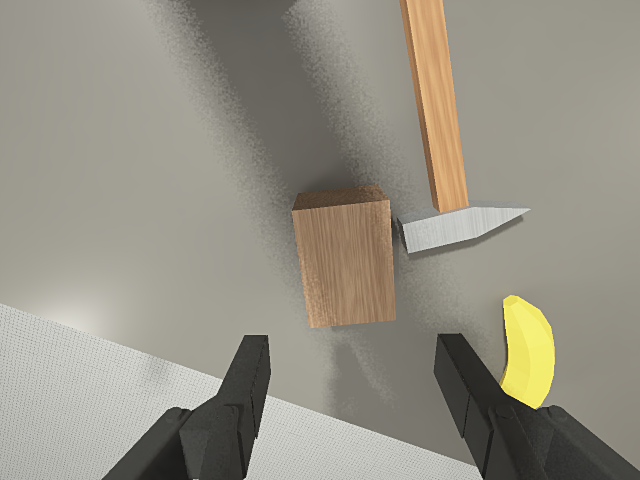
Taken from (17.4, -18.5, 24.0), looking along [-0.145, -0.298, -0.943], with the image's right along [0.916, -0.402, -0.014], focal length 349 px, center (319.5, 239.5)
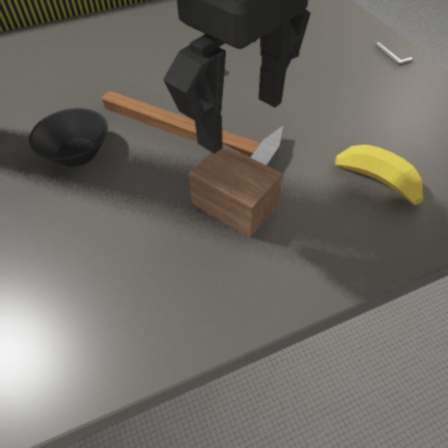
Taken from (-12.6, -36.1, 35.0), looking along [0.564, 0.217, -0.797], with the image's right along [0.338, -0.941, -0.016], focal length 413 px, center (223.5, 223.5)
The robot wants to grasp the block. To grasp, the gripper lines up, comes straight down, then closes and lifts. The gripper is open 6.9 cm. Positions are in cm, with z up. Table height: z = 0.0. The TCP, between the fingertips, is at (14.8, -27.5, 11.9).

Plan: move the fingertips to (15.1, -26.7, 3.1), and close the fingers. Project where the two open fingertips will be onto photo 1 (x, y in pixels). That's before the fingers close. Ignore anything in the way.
(289, 257) and (396, 255)

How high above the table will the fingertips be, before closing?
3.1 cm

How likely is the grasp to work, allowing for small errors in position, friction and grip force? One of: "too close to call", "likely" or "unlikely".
likely
